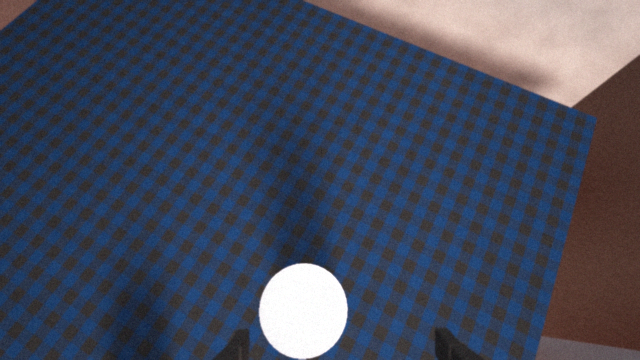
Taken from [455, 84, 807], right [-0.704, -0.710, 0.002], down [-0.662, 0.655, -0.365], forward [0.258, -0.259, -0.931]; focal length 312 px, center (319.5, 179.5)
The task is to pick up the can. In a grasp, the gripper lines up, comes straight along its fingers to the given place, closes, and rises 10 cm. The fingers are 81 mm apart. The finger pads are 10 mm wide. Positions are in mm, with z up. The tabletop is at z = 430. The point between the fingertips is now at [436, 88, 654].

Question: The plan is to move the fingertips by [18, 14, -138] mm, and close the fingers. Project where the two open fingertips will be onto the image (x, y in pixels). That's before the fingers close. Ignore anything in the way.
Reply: [256, 319] and [352, 319]

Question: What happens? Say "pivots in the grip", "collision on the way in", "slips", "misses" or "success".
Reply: success

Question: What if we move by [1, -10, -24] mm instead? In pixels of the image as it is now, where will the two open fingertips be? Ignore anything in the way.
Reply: [271, 320] and [427, 319]

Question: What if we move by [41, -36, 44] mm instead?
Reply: [227, 191] and [446, 189]
